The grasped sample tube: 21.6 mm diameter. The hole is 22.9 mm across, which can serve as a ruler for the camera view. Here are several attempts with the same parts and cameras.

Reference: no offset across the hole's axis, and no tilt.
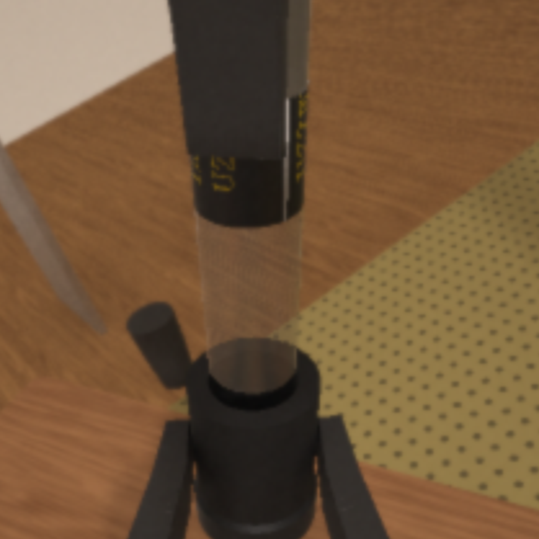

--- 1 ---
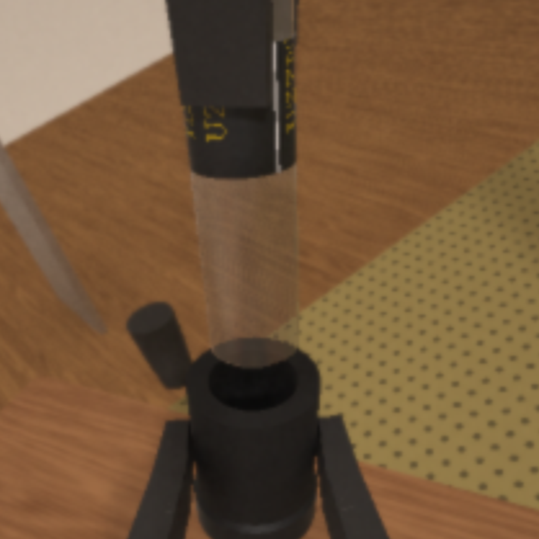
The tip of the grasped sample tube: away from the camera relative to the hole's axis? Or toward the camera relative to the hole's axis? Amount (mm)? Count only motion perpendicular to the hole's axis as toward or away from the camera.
Away, 2.7 mm
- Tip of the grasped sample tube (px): (255, 346)

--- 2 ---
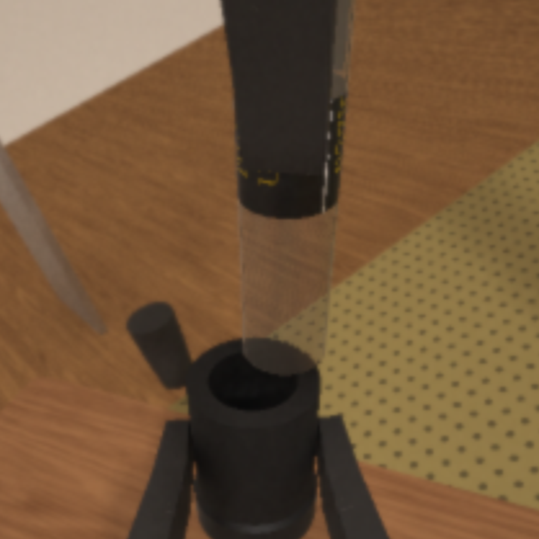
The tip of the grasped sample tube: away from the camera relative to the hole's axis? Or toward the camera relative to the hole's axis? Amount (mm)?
Away, 11.2 mm
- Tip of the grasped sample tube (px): (284, 350)

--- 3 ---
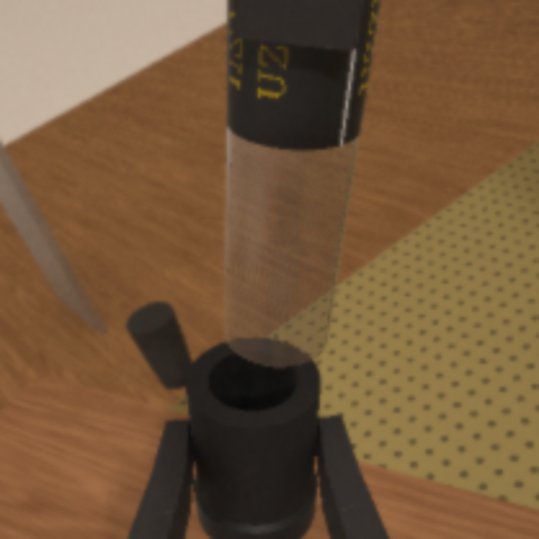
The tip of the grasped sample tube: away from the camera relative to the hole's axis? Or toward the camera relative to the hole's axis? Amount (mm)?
Toward, 13.0 mm
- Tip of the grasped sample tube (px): (276, 337)

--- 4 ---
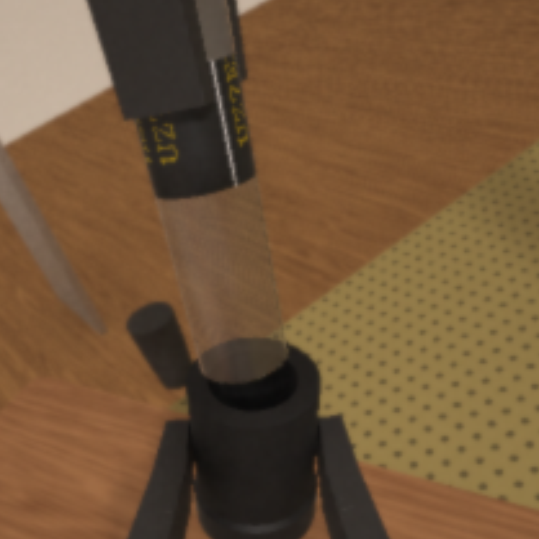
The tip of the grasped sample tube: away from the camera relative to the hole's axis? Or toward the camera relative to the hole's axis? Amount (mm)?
Toward, 0.2 mm
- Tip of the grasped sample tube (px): (244, 363)

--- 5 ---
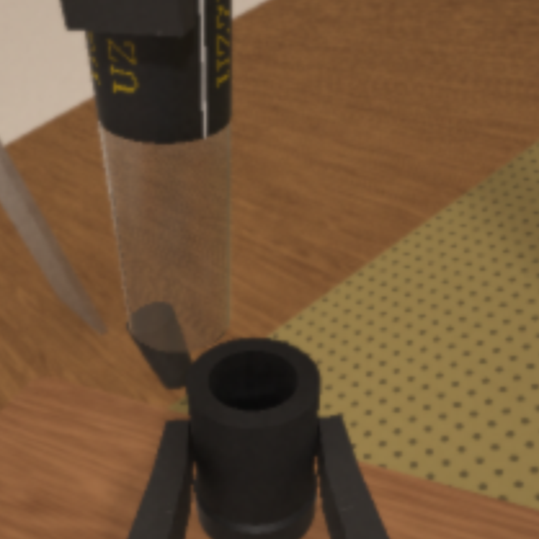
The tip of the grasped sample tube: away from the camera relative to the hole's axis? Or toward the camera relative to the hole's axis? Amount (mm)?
Toward, 7.6 mm
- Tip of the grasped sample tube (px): (179, 322)

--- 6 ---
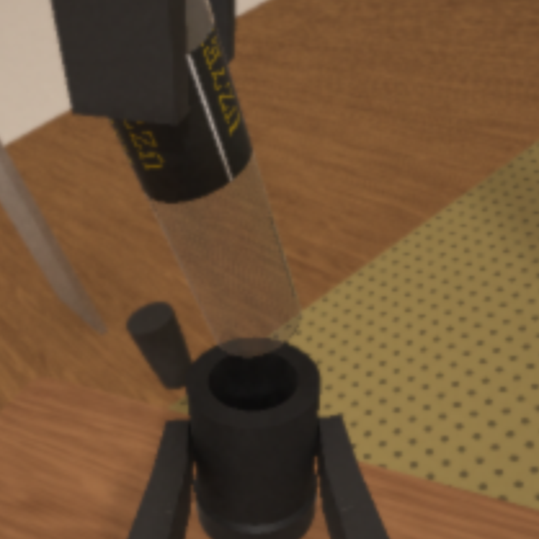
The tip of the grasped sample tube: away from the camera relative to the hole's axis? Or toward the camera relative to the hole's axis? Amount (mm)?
Away, 2.6 mm
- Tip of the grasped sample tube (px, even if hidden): (257, 324)

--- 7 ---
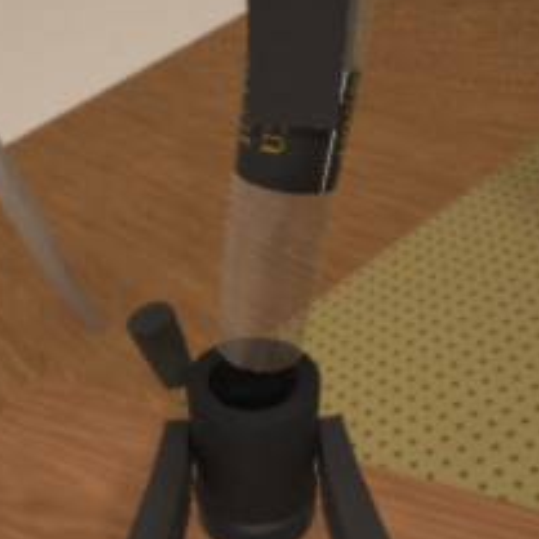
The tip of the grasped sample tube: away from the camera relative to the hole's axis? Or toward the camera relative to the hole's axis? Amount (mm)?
Away, 5.4 mm
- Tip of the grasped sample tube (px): (257, 350)
